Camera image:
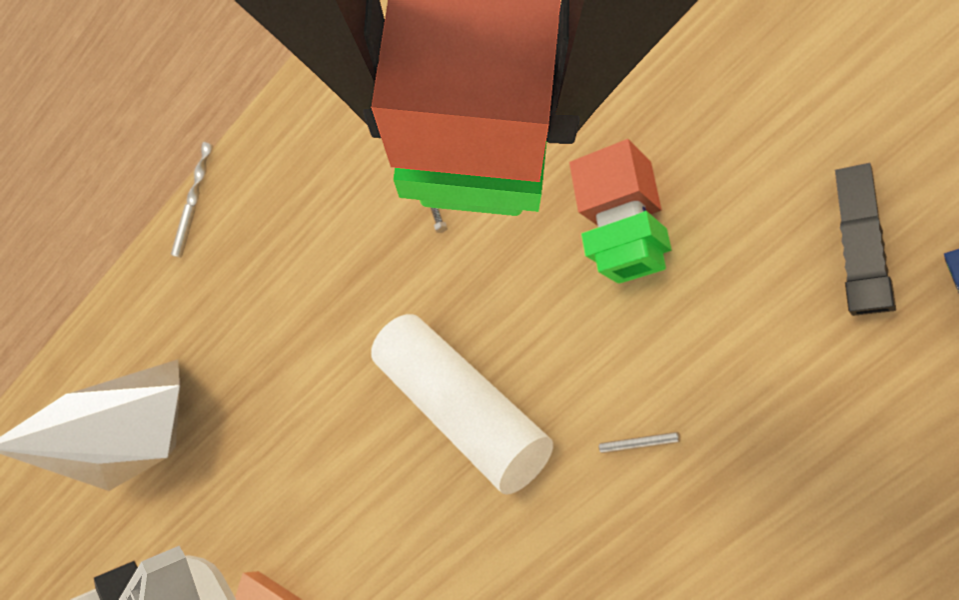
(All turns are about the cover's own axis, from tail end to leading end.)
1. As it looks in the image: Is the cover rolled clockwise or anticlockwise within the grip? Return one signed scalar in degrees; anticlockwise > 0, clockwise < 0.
-4
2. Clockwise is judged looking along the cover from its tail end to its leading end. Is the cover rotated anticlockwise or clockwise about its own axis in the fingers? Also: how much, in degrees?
4 degrees clockwise
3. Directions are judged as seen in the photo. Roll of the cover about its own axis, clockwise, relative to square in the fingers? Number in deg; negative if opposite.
+4
